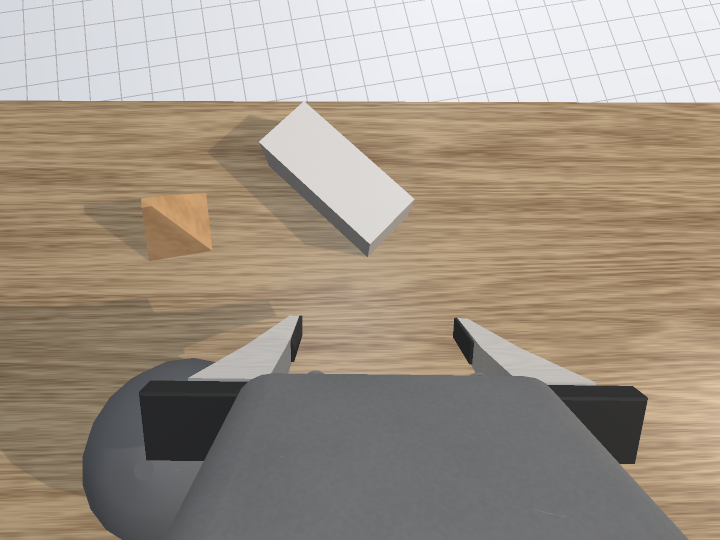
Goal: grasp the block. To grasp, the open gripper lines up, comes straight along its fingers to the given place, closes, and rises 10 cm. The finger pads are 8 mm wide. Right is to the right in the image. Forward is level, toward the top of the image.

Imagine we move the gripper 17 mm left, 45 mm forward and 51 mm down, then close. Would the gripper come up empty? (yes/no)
yes

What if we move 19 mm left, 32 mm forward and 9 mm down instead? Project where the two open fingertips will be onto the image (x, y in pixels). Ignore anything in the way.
(257, 244) and (395, 247)

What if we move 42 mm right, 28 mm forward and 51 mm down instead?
(401, 274) and (510, 276)

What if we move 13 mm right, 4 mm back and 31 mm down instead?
(340, 340) and (466, 342)

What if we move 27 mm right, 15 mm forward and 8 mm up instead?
(380, 278) and (535, 281)

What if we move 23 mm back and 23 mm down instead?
(307, 387) and (441, 389)
